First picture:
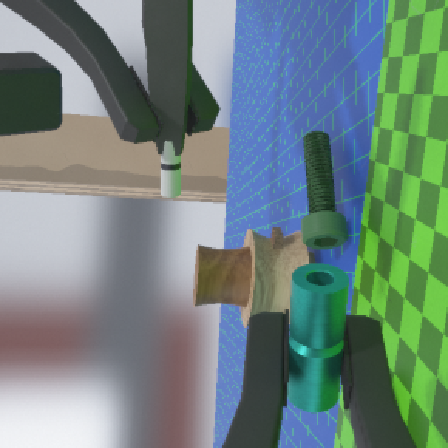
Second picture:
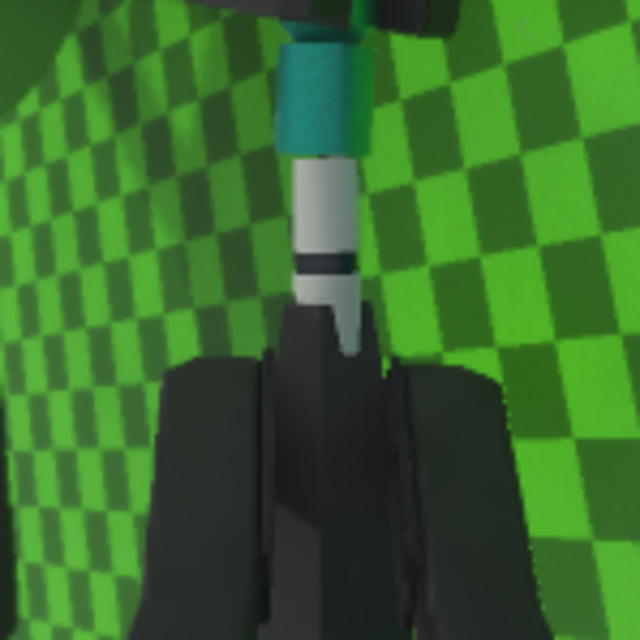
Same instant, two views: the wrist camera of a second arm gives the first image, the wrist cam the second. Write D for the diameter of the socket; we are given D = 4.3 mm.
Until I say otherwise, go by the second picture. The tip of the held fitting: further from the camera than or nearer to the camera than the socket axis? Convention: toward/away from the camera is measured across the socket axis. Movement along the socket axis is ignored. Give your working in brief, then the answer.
The second picture: tip at (325, 158), socket at (323, 154)
The first picture: tip at (170, 194), socket at (320, 277)
Let g be the gap along the axis, d the offset away from the second picture's camera, and s the offset to the right in the second picture
s ≈ 0.2 mm
In the second picture it looks 0.3 mm out along the axis: 1.0 g = 0.3
In the first picture it looks -32.0 mm across the axis (right is positive): 0.76 d + 0.65 s = -32.0
Solving: g = 0.3 mm, d = -42.3 mm
=> Nearer
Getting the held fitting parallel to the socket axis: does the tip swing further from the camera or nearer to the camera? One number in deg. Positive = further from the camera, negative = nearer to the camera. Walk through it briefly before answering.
Tip at (325, 158)
20 mm back along its center line: (331, 489)
If it were straight, that would be at (314, 487)
The difference has a component of 2.3 px nearer to the camera
At about 3.56 px/mm, that's 2.3 / 3.56 = 0.6 mm
Its back end leans asin(0.6 / 20) = 2° that way, so its tip points further from the camera
=> -2
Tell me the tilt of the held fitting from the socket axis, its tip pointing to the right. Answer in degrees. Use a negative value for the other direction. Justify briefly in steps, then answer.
Tip at (325, 158)
20 mm back along its center line: (331, 489)
If it were straight, that would be at (314, 487)
The difference has a component of 16.9 px to the right
At about 16.33 px/mm, that's 16.9 / 16.33 = 1.0 mm
Its back end leans asin(1.0 / 20) = 3° that way, so its tip points to the left
=> -3
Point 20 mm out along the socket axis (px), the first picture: (328, 154)
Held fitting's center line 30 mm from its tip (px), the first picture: (169, 46)
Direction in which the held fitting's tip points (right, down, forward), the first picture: [-0.05, 0.96, 0.28]
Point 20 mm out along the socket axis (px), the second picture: (315, 380)
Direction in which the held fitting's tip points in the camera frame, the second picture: [-0.01, -0.98, 0.18]
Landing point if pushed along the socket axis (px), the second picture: (325, 154)
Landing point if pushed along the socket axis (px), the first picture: (170, 195)
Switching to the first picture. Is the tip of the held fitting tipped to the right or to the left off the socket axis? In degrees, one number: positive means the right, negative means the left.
-1
